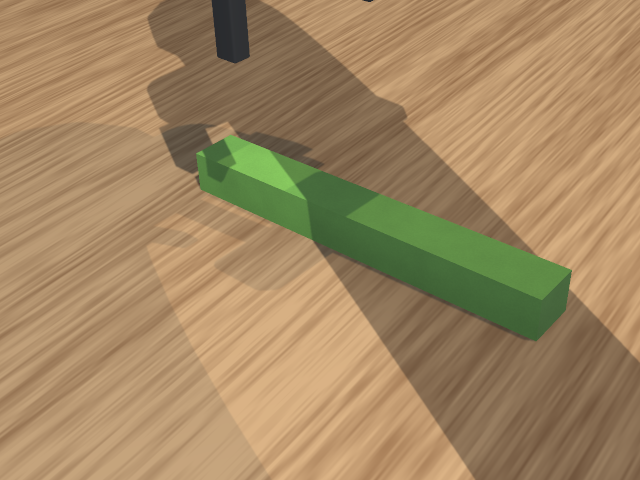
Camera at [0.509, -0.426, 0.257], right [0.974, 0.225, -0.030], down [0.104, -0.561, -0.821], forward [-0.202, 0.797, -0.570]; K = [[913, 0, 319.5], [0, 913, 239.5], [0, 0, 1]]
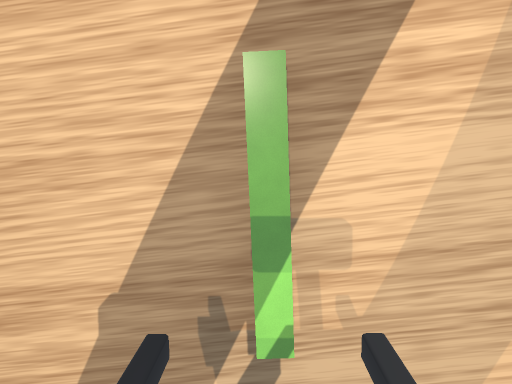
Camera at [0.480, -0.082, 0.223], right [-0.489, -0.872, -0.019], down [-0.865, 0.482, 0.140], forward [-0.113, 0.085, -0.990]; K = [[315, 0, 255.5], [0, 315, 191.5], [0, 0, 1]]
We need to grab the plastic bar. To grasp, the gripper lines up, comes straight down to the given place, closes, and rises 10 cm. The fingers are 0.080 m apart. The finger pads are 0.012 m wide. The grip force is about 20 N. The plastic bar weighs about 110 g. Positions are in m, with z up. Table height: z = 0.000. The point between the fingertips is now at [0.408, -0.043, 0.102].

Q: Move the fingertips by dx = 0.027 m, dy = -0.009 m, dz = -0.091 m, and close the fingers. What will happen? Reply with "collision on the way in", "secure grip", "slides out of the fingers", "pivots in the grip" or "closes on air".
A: secure grip

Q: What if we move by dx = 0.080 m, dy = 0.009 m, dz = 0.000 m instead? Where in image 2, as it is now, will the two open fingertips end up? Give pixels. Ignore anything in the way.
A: [45, 190] and [248, 187]

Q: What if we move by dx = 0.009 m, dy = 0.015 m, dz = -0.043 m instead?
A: [160, 296] and [305, 295]

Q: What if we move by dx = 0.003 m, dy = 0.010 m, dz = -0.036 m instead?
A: [169, 307] and [319, 307]
